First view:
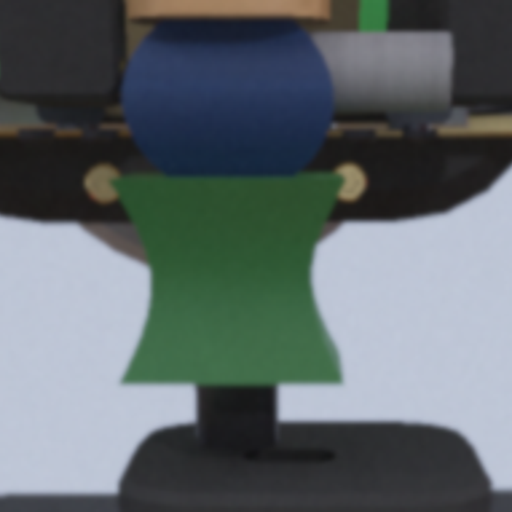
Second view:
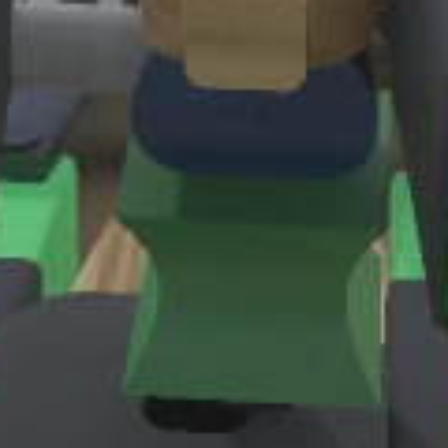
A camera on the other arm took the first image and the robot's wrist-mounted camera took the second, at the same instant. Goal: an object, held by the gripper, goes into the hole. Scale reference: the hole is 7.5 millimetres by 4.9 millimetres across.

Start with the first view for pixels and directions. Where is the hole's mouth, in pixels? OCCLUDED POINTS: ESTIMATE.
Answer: (289, 455)

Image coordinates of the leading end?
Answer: (237, 443)

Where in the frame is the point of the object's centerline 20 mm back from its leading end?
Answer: (233, 182)

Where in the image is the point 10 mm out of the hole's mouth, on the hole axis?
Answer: (289, 331)

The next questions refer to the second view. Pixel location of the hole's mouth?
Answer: (196, 407)

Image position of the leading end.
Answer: (257, 391)

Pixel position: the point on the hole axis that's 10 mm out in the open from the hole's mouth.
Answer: (194, 295)

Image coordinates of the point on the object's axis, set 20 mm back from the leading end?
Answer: (258, 156)

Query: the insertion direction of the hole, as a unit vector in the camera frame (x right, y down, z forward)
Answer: [0.02, 0.87, 0.49]

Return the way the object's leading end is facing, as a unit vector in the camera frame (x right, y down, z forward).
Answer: [0.02, 0.87, 0.49]

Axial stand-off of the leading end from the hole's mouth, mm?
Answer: 1.2 mm

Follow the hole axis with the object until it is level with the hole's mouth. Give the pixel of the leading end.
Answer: (257, 403)

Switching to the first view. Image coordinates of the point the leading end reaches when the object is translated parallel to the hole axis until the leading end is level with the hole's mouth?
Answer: (238, 457)

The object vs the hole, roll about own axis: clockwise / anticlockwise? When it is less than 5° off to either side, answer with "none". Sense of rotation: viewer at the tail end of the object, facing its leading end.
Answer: none

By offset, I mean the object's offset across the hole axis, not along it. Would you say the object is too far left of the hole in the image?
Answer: Yes

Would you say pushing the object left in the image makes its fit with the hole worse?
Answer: Yes
